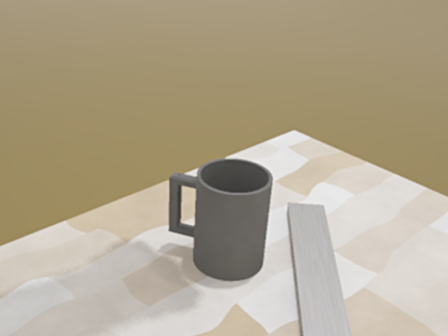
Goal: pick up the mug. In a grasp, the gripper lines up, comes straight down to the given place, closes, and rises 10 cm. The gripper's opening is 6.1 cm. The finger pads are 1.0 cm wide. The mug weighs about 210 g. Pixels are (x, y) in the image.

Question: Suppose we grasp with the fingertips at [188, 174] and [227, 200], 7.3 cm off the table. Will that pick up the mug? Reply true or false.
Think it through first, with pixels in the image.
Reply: Way in: clear.
The fingers overlap it by 2.3 cm from their tips.
Width at the pads: 0.5 cm
Once gripped, the pads press on it head-on.
Weight: about 210 g
Center of mass: [224, 222], 2.7 cm horizontally from the middle of where it's gripped
The pads can hold that.
Answer: true
